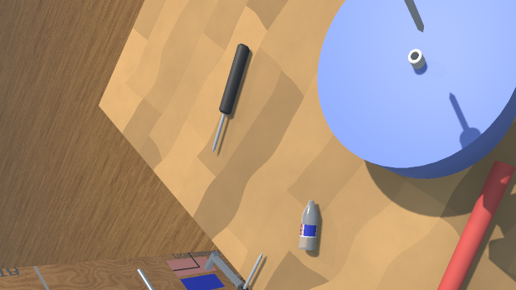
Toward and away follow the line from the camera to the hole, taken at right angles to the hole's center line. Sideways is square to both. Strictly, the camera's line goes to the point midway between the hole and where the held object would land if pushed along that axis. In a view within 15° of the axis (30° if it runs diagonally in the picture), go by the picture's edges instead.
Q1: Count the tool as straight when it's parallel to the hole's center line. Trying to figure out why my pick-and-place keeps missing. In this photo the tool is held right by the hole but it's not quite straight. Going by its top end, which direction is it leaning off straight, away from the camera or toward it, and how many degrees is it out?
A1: Toward the camera, 6°
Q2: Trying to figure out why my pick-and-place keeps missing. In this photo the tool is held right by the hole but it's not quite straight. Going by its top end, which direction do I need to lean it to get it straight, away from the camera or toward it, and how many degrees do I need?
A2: Away from the camera, 6°
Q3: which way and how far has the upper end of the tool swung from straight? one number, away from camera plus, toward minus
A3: -6°
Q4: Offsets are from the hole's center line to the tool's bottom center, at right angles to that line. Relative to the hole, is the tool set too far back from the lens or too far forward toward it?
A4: Too far forward toward the lens, 8 mm.
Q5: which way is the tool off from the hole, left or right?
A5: right
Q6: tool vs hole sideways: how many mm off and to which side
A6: 9 mm, right
